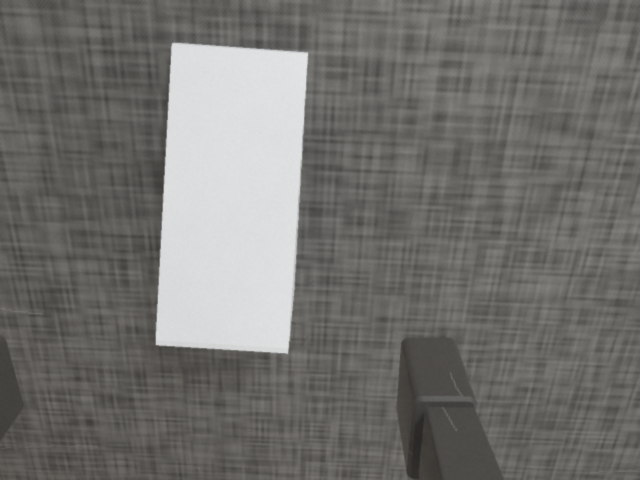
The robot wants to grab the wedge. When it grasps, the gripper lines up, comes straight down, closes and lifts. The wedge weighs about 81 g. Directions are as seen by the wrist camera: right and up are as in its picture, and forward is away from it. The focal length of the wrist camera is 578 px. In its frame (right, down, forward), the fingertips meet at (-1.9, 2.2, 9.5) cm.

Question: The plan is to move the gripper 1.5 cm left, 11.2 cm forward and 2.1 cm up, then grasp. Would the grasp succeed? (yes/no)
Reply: yes

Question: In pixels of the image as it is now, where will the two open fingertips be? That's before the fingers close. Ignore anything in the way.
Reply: (137, 242) and (312, 243)

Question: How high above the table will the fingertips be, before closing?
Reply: 1.3 cm

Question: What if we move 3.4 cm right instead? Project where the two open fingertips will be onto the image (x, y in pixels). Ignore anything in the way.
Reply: (221, 372) and (604, 375)

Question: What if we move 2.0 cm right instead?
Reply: (139, 372) and (521, 375)

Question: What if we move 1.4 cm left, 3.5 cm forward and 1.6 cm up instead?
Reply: (37, 265) and (316, 266)

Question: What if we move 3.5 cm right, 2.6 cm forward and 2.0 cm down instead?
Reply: (246, 438) and (546, 441)

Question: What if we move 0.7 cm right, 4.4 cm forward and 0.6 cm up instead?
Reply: (142, 304) and (404, 306)

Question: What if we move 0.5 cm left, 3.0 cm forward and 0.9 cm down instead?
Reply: (65, 384) and (355, 386)
